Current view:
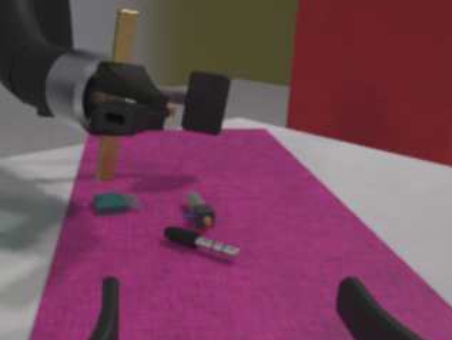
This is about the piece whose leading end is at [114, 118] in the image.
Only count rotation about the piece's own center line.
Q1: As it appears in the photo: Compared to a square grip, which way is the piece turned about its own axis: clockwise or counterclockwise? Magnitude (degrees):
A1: 0°
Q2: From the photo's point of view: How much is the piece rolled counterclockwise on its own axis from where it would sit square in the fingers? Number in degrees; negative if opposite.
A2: 0
